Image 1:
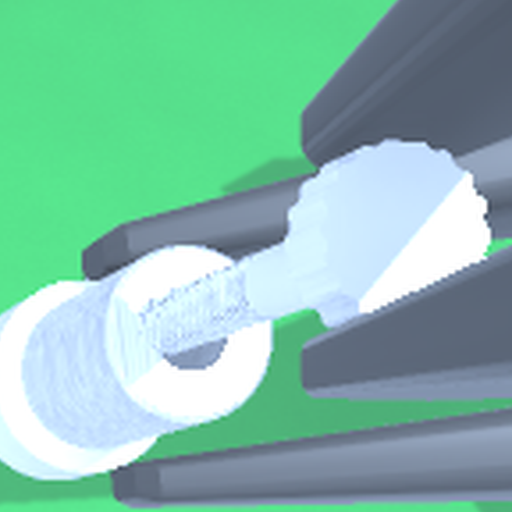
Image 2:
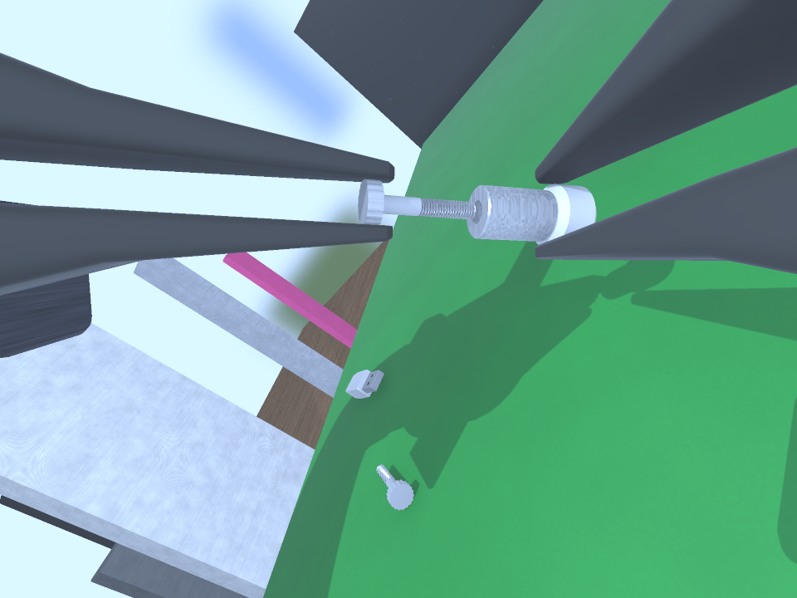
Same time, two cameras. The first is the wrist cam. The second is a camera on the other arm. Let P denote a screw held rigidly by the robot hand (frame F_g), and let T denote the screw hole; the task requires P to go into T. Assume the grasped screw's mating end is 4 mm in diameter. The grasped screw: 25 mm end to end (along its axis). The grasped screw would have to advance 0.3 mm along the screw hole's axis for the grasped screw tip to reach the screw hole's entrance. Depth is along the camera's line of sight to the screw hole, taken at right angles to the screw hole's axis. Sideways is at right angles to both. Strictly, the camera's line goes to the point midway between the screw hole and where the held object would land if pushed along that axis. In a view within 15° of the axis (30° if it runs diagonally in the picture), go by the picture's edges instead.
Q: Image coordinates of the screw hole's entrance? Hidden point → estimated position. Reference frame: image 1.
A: x=191, y=333

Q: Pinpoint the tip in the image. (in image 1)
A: x=164, y=325

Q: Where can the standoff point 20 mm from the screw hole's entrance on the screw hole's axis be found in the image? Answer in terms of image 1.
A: x=355, y=265

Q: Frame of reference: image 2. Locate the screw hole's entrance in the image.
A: x=476, y=212

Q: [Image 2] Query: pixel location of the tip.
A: x=472, y=210

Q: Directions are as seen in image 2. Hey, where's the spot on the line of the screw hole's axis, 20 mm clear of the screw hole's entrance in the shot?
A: x=388, y=206

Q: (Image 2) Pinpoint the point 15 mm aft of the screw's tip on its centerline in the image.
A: x=409, y=206

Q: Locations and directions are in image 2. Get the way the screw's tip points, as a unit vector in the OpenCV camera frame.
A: [0.95, -0.01, 0.31]

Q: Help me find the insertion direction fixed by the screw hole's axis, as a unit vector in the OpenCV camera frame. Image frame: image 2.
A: [0.97, 0.00, 0.25]

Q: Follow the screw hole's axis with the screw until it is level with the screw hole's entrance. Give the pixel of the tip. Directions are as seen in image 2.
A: x=473, y=210

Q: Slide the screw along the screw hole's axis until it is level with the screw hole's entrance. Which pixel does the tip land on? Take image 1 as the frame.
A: x=162, y=325

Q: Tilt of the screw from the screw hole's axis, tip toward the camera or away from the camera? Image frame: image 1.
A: toward

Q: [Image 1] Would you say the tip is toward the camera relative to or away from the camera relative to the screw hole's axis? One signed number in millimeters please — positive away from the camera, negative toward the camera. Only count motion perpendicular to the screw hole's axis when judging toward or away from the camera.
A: -1.7

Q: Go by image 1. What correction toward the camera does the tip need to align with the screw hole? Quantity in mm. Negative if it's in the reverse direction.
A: -1.7
